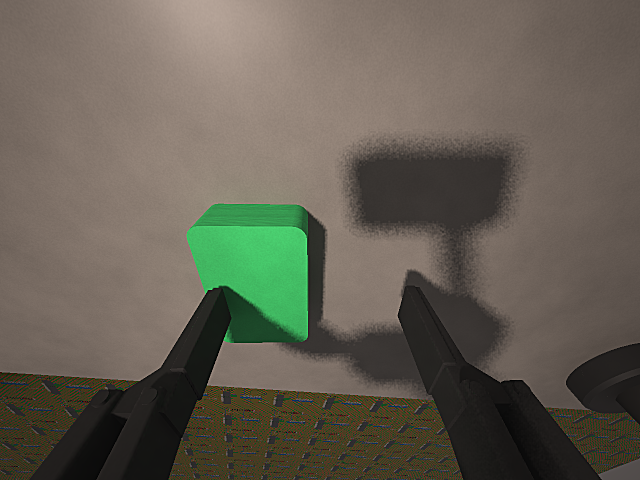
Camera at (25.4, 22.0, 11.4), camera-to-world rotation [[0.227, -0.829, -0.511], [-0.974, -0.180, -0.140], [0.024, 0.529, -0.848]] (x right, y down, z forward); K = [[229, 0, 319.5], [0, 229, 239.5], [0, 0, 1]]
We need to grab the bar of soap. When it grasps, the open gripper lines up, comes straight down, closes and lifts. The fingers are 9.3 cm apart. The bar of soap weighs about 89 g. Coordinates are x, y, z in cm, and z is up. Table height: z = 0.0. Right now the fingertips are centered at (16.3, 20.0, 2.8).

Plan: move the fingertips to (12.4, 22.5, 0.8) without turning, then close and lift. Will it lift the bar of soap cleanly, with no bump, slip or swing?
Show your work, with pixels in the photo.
Open fingertips: (197, 316) and (334, 314)
Their height above the table: 0.8 cm
Way in: clear.
The fingers overlap it by 1.6 cm from their tips.
Width at the pads: 5.4 cm
Once gripped, the pads press on it head-on.
Weight: about 89 g
Center of mass: (261, 279), 3.7 cm horizontally from the middle of where it's gripped
The pads can hold that.
Answer: Yes.
